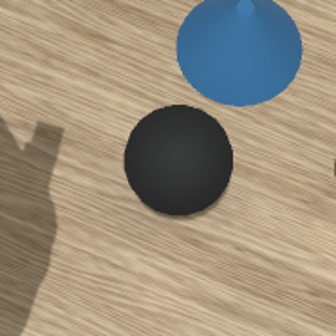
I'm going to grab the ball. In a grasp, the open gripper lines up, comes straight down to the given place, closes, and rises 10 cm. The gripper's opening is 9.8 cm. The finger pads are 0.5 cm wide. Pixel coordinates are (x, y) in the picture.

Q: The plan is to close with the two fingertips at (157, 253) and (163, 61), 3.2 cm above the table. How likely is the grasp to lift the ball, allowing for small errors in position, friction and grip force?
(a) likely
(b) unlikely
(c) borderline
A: a
